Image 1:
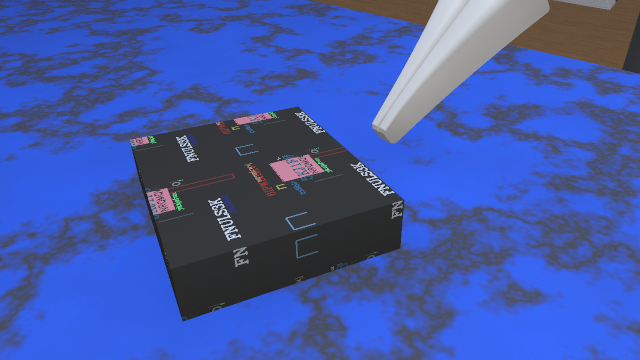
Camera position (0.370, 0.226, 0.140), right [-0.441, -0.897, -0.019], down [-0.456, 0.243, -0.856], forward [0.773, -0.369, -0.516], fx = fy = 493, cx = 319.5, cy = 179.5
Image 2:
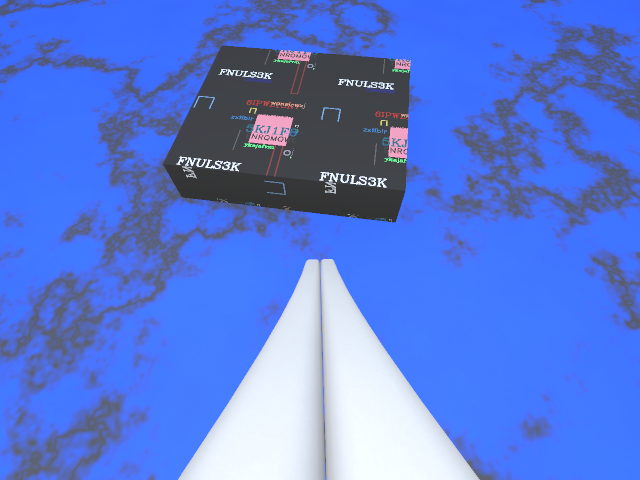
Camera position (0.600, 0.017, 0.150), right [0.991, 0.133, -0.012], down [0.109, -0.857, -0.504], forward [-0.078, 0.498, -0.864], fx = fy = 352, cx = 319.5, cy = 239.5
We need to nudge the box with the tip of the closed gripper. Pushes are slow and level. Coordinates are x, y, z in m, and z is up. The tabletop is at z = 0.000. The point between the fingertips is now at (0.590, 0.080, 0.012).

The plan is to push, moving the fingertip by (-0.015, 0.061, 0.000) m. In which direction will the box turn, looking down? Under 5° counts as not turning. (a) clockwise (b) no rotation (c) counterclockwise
b
